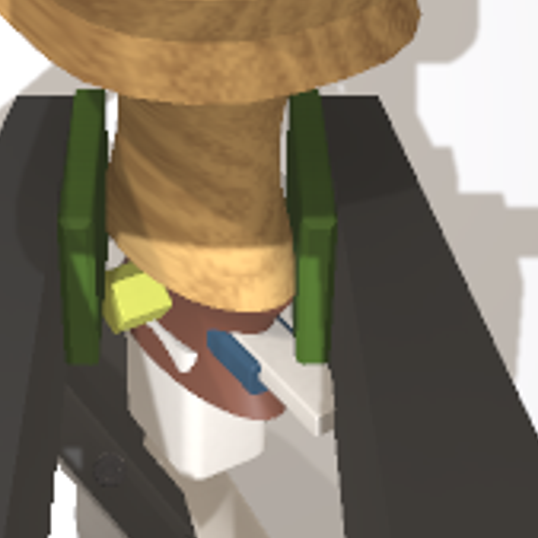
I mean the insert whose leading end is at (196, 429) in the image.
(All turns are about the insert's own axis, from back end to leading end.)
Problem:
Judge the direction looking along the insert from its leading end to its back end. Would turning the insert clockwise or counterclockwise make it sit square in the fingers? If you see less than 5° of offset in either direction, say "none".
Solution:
counterclockwise

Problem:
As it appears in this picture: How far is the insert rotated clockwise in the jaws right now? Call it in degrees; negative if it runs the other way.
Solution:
-31

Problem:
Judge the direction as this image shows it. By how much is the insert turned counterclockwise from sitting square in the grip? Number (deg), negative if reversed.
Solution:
+31
